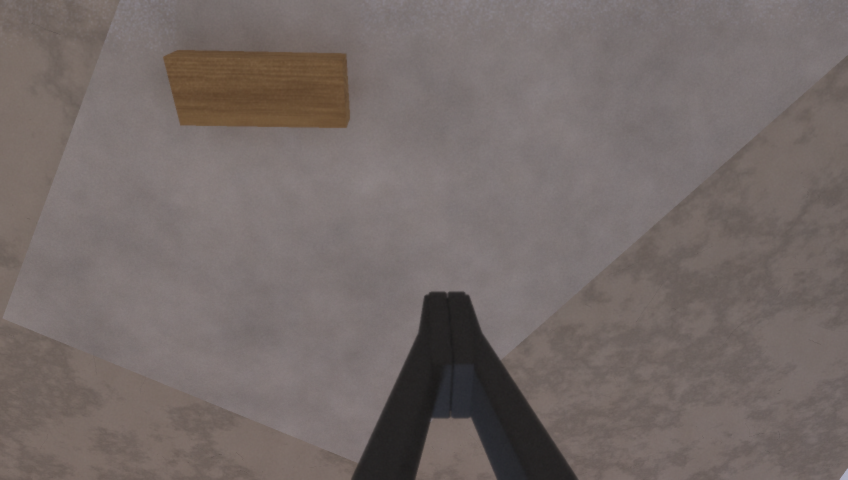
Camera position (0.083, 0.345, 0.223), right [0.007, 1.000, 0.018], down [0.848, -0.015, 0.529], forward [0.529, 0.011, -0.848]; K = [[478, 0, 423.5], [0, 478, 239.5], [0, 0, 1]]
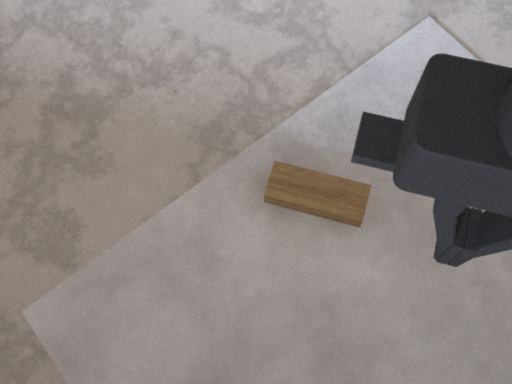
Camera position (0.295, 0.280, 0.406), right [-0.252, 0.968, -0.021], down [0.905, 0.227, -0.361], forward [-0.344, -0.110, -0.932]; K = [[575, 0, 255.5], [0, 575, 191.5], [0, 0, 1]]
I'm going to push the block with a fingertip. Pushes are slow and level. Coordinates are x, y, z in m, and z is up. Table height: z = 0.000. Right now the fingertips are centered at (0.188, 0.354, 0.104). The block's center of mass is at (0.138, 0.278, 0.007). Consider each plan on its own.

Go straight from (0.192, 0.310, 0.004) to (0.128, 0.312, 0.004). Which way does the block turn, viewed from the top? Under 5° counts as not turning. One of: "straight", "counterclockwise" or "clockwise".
counterclockwise

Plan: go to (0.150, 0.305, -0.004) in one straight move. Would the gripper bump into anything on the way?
Yes.

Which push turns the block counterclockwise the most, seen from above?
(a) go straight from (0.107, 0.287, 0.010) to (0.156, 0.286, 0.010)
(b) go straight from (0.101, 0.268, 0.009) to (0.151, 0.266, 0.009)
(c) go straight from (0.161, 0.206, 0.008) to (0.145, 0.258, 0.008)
(b)
